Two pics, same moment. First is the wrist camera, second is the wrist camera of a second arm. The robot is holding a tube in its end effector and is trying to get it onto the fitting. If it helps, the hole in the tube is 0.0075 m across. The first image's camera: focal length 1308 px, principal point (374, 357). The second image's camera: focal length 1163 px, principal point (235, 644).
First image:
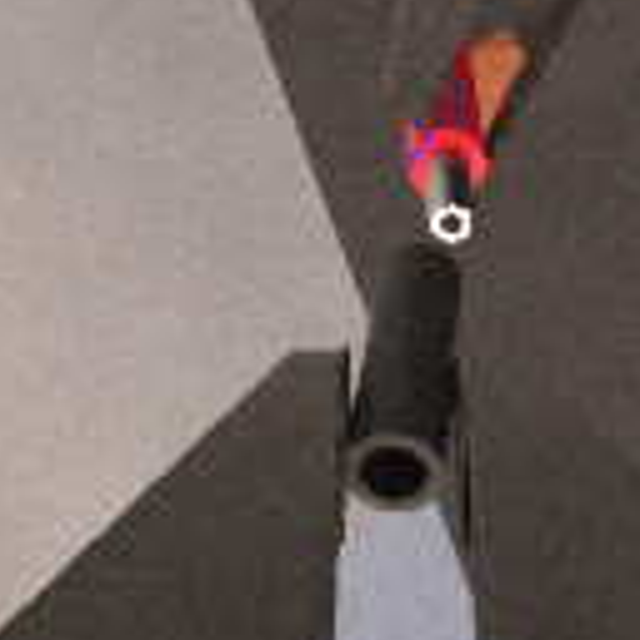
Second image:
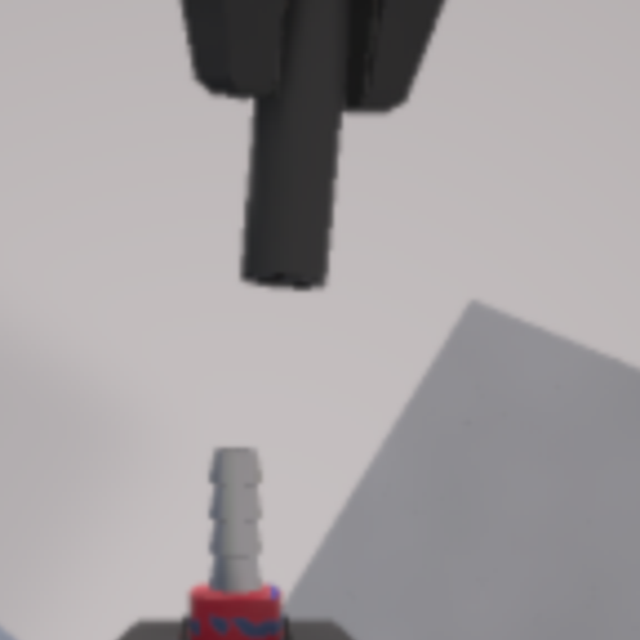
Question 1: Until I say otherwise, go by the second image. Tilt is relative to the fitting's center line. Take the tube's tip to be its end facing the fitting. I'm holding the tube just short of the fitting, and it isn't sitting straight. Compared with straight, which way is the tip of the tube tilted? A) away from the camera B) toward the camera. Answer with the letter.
B
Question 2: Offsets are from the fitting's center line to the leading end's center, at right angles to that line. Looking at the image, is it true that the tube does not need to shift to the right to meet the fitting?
Yes
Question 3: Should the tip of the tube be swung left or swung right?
It should be swung right.
